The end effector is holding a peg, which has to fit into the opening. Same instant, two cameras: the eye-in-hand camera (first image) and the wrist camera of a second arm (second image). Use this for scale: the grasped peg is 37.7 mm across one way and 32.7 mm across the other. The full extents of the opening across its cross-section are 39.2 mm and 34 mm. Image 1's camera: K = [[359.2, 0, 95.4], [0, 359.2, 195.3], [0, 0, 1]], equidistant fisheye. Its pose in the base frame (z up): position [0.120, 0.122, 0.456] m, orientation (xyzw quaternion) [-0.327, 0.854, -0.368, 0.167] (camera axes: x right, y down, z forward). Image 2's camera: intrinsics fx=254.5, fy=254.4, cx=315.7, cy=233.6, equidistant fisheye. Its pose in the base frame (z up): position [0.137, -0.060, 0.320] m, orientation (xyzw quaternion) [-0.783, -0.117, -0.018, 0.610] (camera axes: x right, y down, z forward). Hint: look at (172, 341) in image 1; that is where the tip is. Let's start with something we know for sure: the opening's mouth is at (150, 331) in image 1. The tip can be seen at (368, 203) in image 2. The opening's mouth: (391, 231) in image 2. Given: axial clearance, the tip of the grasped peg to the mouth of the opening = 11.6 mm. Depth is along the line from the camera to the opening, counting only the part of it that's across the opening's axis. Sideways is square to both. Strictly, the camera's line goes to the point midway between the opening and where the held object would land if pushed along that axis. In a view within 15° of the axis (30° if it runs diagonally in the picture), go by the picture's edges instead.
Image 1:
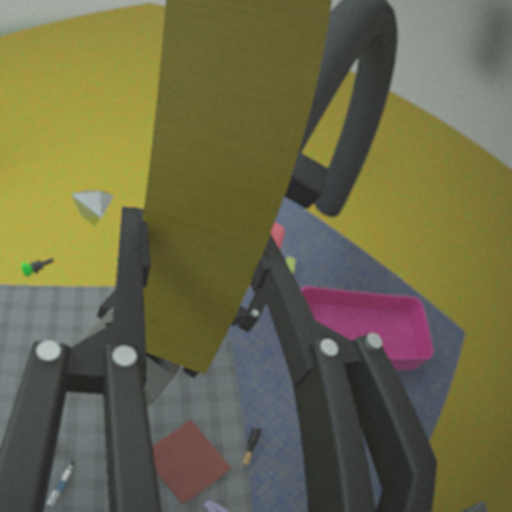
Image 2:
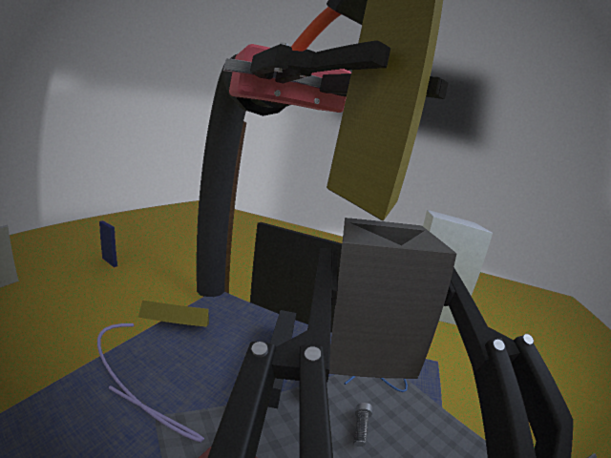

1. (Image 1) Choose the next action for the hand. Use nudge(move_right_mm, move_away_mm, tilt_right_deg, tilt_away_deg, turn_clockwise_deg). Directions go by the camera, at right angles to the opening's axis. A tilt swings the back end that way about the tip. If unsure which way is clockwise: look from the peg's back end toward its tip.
nudge(-11.2, 4.7, 7, -11, 13)
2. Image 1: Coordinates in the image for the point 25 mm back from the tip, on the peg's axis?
(184, 305)
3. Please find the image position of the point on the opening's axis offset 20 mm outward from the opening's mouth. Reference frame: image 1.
(157, 314)
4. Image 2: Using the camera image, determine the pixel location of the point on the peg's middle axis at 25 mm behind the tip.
(382, 150)
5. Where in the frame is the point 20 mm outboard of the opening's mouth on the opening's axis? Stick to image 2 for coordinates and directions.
(397, 188)
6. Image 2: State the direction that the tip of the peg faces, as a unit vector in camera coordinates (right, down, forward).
[-0.19, 0.89, 0.42]
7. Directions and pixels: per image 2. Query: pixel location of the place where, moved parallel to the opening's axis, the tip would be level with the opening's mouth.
(366, 228)
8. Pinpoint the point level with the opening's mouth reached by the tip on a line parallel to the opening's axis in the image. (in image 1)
(167, 349)
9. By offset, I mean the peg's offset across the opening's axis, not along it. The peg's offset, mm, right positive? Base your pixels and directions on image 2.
-12.1 mm
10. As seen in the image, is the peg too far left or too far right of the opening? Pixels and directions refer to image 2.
Too far left
